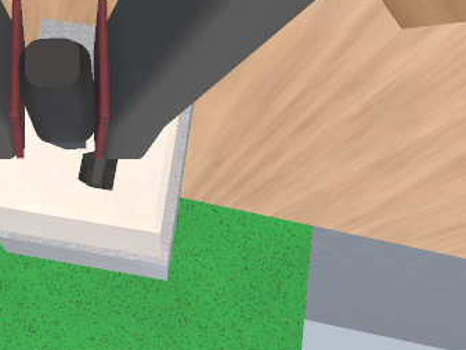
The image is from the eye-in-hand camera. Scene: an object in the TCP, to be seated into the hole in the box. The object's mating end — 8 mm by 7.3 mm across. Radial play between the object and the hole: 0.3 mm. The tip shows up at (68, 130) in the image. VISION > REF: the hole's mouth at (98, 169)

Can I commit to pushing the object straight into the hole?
No. Swing the object's rear end 7.7 deg away from the camera, pivoting on its tip. Turn it 11.2 deg clockwise, as seen from its rear end. Move the object 4 mm right and 5 mm toward the camera. Then slide it straight in.
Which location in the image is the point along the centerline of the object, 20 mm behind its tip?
(62, 105)
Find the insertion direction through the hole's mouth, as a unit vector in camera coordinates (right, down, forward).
[0.12, 0.38, 0.92]
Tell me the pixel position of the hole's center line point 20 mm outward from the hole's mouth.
(90, 139)
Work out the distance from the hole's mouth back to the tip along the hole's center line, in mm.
16
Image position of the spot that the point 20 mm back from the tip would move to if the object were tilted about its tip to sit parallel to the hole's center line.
(56, 93)
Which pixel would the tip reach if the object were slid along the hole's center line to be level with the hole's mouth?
(76, 154)
